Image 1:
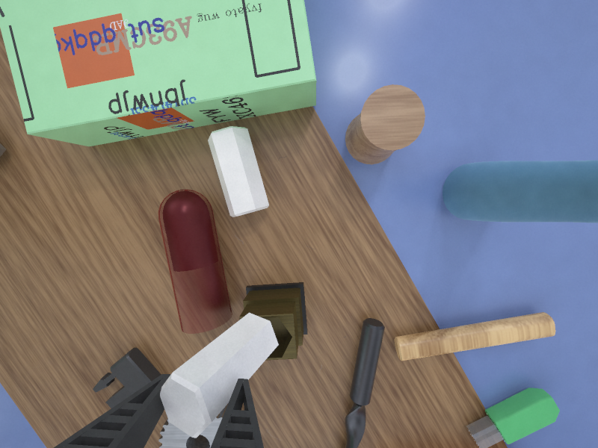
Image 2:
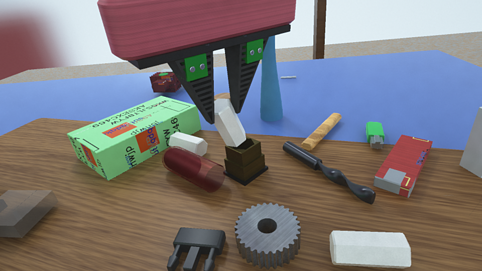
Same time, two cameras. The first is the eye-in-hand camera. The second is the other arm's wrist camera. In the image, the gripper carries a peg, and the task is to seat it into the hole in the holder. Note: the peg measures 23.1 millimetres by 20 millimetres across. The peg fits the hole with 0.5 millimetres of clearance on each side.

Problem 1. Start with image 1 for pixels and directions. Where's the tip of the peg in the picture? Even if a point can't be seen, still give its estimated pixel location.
(258, 334)
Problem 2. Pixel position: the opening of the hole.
(268, 338)
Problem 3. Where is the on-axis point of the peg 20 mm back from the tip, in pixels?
(231, 359)
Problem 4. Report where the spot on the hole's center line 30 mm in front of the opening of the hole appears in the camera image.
(255, 379)
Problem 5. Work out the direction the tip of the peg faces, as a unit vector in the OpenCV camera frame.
[0.40, -0.15, 0.90]
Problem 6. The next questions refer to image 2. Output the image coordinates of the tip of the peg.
(236, 139)
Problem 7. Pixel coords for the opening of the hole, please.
(242, 143)
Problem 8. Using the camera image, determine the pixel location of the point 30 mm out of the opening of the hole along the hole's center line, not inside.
(239, 116)
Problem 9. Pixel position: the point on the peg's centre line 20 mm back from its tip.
(228, 125)
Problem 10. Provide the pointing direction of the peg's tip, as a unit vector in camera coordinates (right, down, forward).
[0.34, 0.65, 0.68]
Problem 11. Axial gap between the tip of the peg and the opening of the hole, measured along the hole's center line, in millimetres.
4.8 mm
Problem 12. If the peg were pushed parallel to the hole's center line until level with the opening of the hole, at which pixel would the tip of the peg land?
(236, 143)
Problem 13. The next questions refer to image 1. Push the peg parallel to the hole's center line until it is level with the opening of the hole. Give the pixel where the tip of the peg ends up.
(260, 329)
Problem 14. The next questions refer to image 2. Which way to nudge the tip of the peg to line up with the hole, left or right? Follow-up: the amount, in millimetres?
5.7 mm right
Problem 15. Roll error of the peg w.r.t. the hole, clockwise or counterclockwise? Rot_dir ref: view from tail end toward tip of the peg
Clockwise
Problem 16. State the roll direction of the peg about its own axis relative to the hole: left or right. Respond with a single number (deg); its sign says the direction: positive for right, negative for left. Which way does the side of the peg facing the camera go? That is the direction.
-14
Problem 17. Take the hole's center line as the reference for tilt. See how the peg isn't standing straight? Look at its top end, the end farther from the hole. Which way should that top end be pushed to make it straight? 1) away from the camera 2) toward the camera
1
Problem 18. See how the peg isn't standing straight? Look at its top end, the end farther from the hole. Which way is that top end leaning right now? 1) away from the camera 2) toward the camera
2
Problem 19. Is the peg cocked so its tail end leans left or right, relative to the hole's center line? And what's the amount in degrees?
15° left
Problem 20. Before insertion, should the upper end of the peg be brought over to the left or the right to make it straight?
right
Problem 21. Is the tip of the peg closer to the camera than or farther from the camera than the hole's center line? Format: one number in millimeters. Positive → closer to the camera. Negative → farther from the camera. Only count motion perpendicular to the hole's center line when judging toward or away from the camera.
-1.6
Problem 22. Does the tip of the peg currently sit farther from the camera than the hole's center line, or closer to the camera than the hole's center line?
Farther
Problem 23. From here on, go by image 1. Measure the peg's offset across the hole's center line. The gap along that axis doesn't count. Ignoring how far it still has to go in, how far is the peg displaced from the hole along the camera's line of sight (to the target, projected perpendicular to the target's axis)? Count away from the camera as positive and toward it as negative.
-3.2 mm
